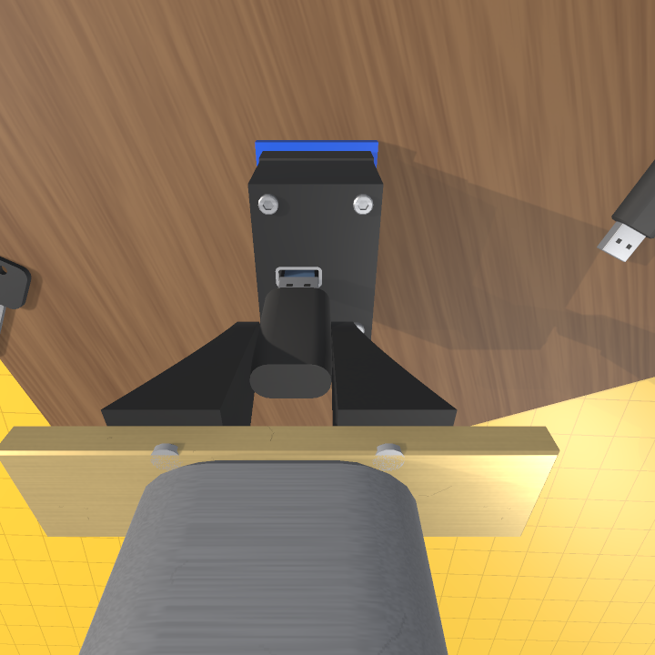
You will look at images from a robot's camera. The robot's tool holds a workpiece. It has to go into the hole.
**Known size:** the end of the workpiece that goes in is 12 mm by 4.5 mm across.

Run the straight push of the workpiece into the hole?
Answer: Yes. It's lined up and straight, so slide it straight in.

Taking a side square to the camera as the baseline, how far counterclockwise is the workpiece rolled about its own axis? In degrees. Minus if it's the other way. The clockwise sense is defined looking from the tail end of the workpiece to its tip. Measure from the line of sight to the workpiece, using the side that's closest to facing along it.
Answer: 6.1
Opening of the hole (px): [298, 277]
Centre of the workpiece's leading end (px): [299, 283]
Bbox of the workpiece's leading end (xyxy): [279, 276, 318, 289]
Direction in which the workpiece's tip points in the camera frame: [0.00, -0.56, 0.83]
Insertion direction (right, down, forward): [0.00, -0.56, 0.83]
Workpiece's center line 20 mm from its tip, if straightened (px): [296, 317]
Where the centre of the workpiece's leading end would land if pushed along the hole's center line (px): [299, 277]
